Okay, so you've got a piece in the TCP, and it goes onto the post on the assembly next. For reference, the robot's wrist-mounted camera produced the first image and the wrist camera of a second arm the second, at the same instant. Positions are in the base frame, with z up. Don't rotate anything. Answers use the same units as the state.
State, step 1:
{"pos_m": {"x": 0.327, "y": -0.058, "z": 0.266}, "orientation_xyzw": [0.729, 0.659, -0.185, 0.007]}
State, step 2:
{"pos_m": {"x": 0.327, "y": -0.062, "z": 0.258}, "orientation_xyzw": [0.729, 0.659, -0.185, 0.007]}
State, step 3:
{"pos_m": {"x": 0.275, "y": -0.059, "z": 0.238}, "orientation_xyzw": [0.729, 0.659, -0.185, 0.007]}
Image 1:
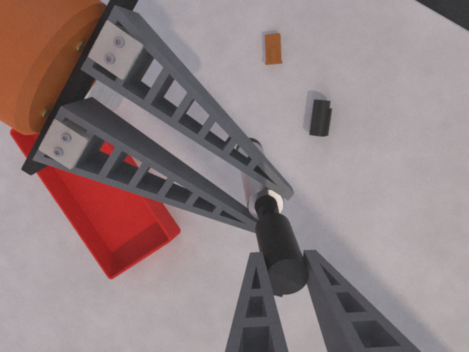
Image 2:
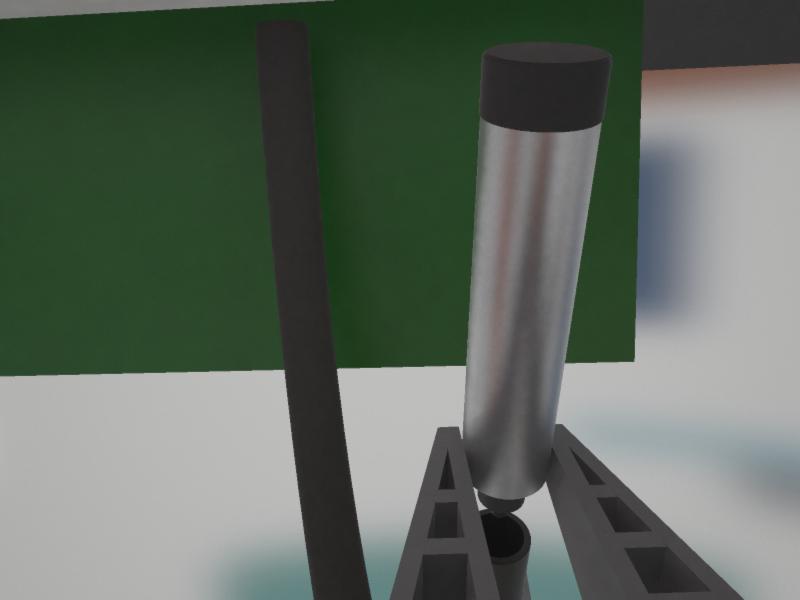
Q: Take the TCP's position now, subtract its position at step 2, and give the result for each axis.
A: {"x": -0.052, "y": 0.003, "z": -0.020}
